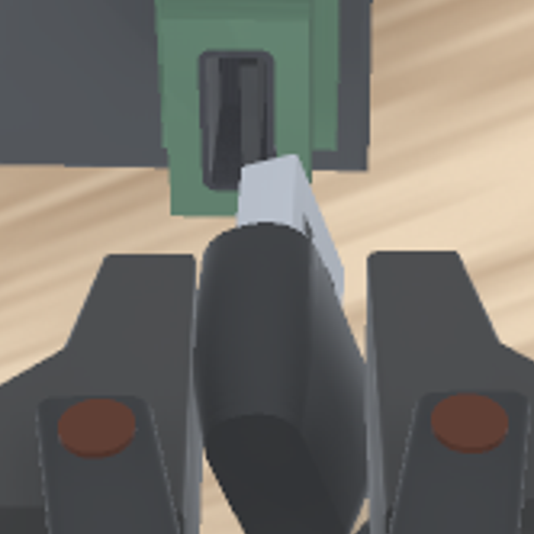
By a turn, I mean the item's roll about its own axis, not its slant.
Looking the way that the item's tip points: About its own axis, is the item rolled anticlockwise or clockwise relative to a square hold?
Anticlockwise
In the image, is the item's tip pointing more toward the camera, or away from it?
Away
